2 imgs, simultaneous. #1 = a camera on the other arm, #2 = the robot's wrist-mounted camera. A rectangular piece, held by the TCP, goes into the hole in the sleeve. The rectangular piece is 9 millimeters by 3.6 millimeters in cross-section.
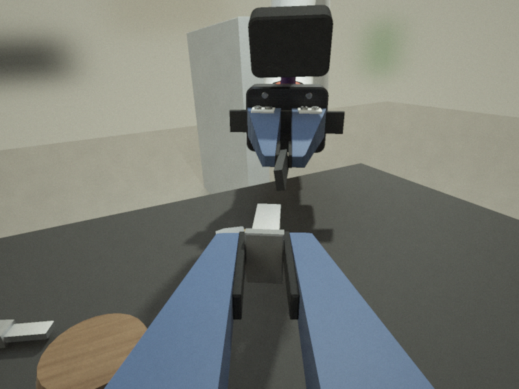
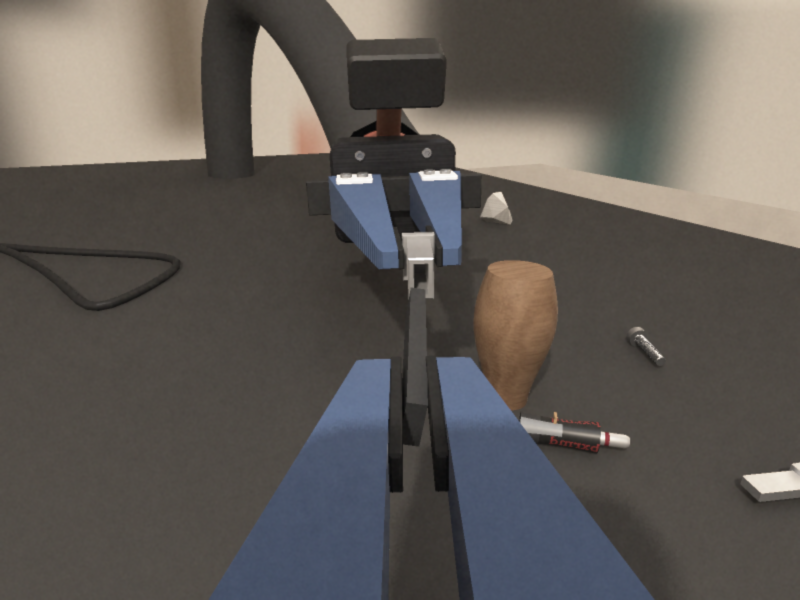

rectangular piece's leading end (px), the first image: [279, 180]
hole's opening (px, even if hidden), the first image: [269, 221]
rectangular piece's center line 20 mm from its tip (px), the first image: [282, 169]
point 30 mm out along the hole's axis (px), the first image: [273, 189]
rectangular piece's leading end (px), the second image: [415, 304]
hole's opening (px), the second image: [421, 279]
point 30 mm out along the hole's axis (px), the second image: [425, 320]
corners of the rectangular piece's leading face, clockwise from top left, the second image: [410, 287], [425, 289], [419, 321], [405, 319]
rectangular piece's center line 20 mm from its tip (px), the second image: [414, 347]
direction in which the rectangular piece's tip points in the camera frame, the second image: [0.03, -0.44, 0.90]
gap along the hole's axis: 29.4 mm
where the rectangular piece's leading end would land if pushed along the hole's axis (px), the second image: [412, 266]
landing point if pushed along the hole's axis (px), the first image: [276, 210]

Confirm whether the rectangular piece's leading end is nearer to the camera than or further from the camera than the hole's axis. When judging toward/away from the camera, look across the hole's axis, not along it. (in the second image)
nearer

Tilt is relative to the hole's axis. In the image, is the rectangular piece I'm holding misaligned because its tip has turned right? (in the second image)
Yes

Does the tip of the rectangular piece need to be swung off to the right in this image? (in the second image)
No.

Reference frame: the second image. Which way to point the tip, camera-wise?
Away from the camera.

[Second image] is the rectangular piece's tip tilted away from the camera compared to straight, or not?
no

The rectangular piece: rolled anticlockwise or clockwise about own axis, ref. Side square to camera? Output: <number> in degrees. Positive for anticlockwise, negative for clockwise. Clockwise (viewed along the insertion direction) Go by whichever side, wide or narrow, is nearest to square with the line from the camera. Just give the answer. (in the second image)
-8

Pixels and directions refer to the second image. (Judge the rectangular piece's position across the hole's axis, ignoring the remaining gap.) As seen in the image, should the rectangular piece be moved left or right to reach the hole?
Right

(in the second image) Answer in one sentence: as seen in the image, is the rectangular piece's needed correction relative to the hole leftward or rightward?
Its needed correction is rightward.

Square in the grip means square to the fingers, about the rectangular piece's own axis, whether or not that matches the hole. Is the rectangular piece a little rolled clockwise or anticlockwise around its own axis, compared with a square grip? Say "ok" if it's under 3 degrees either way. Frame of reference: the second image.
clockwise

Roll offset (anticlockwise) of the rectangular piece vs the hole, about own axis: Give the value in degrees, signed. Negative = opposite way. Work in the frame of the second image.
-10
